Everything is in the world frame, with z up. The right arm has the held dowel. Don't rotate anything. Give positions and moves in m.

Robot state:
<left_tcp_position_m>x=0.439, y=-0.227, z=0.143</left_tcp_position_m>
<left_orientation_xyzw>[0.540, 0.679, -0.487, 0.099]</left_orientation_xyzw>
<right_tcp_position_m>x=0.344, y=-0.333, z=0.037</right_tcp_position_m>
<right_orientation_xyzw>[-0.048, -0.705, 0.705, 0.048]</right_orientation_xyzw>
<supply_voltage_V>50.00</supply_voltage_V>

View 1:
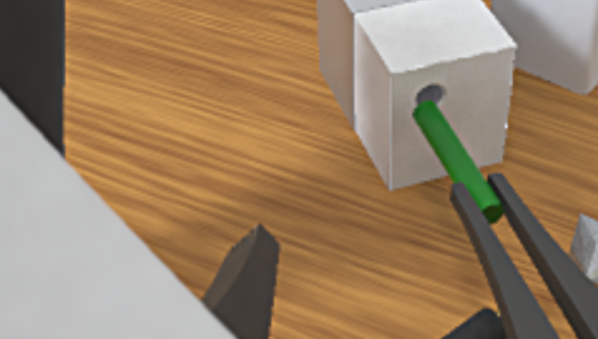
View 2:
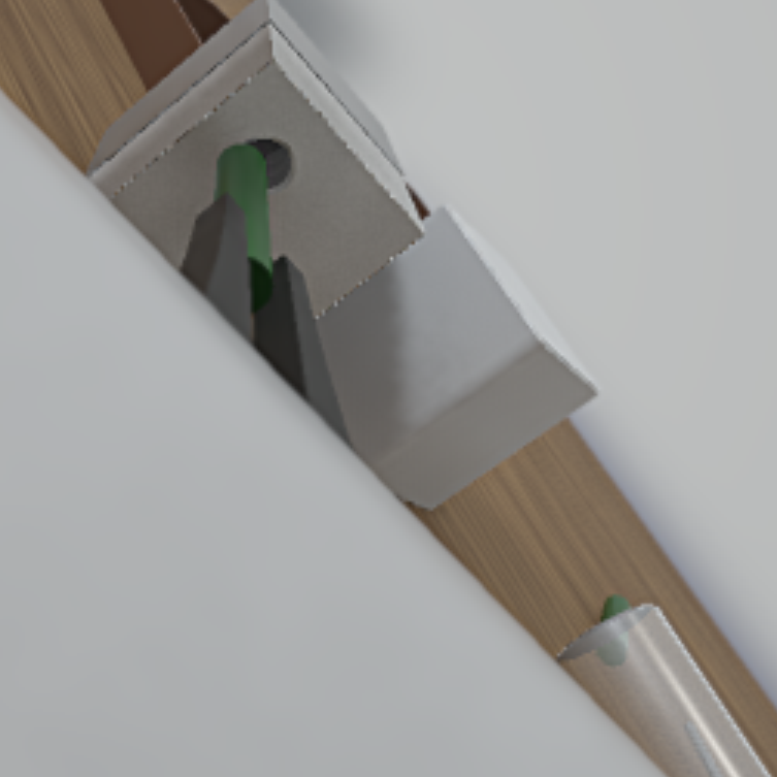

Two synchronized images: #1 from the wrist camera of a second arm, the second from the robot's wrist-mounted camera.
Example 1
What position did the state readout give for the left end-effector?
x=0.439, y=-0.227, z=0.143
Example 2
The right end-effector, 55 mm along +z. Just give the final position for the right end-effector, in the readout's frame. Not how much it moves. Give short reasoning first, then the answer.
Now at x=0.344, y=-0.333, z=0.037
Move by x=0.000, y=0.000, z=0.055
x: 0.344 + 0.000 = 0.344
y: -0.333 + 0.000 = -0.333
z: 0.037 + 0.055 = 0.092
Answer: x=0.344, y=-0.333, z=0.092
